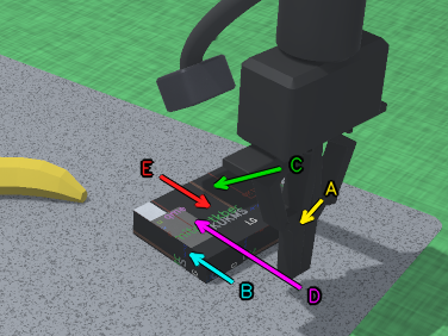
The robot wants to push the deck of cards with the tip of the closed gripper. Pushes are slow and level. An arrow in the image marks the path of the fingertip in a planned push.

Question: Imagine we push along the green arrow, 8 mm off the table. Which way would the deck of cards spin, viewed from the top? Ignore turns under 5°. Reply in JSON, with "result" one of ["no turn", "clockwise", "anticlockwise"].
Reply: {"result": "anticlockwise"}
